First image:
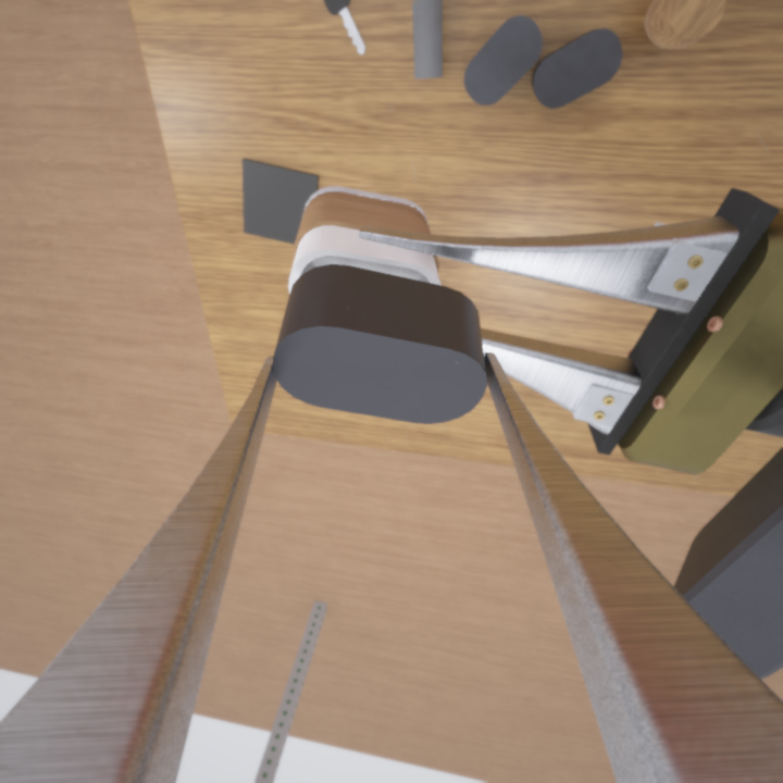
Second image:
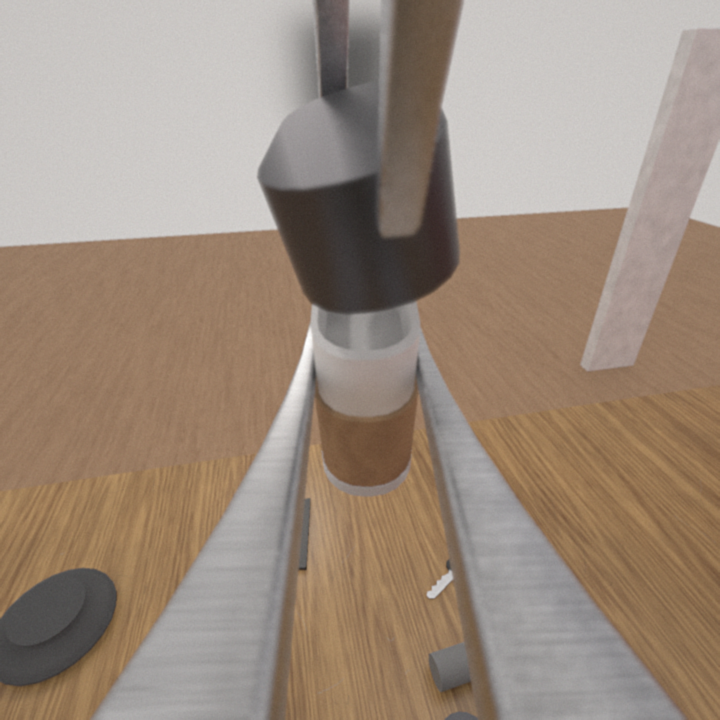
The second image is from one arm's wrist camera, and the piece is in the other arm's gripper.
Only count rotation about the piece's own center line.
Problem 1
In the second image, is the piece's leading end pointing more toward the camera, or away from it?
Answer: away

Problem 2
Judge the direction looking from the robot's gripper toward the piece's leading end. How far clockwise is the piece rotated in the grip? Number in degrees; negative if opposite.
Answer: 13

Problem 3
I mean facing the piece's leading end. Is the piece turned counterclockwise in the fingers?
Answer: yes

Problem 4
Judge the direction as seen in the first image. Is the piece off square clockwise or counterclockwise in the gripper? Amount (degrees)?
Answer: clockwise, 13°

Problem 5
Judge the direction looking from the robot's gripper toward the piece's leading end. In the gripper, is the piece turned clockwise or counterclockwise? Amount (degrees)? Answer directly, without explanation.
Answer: clockwise, 13°
